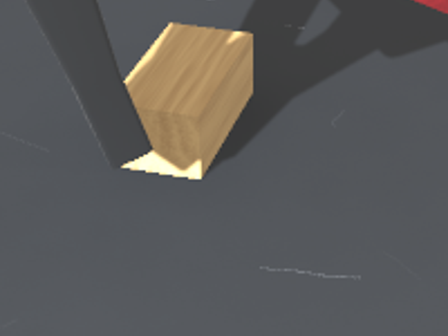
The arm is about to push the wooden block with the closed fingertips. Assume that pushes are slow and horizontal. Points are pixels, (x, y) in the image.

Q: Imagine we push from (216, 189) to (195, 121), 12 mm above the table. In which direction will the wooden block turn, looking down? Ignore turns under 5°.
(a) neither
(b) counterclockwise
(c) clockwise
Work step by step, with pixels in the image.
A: In the image, it goes mostly up.
The center of mass is at (184, 97). Projected to the push's height, it's at (184, 83).
The push's line passes through the center of mass.
Pushing up, through the center of mass, slides it with almost no turn.
Answer: a
